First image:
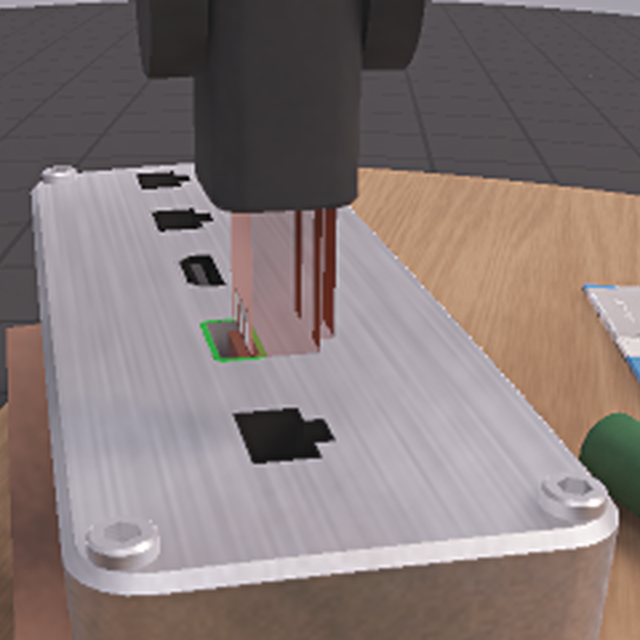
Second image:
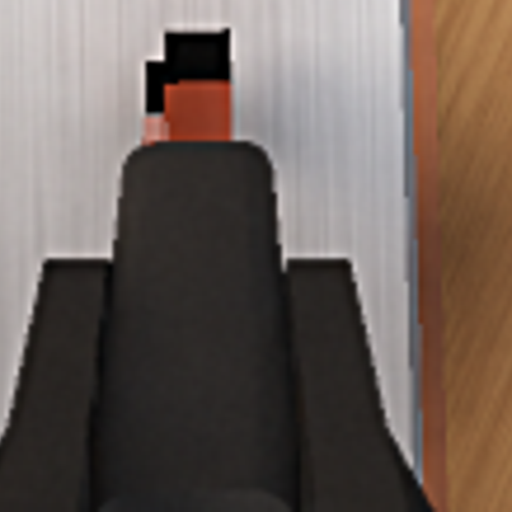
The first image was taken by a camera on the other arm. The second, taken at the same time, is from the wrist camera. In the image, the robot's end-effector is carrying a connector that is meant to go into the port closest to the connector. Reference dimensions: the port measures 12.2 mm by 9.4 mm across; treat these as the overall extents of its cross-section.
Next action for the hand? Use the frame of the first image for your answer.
It's lined up and straight, so slide it straight in.
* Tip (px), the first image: (274, 334)
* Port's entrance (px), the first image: (276, 434)
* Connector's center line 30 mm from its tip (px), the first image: (273, 36)
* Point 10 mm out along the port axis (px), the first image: (275, 346)
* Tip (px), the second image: (199, 140)
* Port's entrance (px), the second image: (198, 87)
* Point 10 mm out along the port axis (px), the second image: (198, 134)
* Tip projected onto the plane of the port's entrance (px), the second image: (199, 86)
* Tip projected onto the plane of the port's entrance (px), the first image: (275, 434)
